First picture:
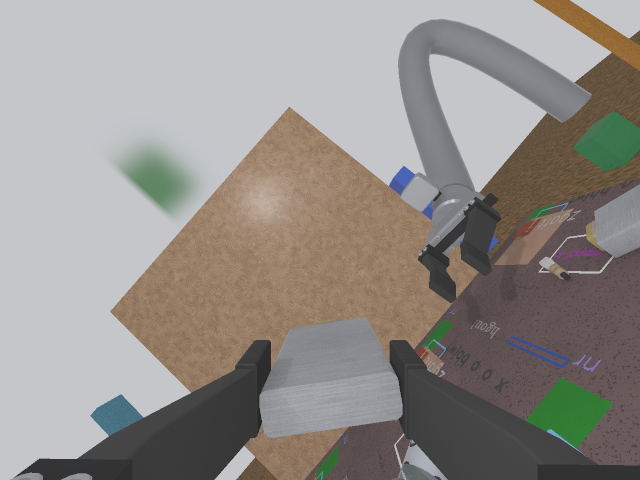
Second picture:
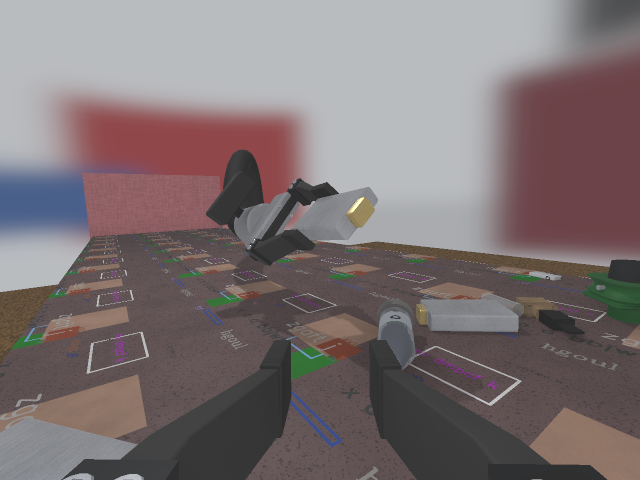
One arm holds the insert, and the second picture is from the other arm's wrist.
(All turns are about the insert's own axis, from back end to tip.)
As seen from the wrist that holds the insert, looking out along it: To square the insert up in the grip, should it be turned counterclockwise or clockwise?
Clockwise
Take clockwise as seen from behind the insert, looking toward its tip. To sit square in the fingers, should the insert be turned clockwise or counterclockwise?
Clockwise
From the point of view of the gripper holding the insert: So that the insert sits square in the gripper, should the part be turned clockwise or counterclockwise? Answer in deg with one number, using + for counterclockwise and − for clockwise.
-9
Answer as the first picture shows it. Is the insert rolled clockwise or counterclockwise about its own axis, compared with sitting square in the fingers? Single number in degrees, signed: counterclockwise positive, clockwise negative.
9
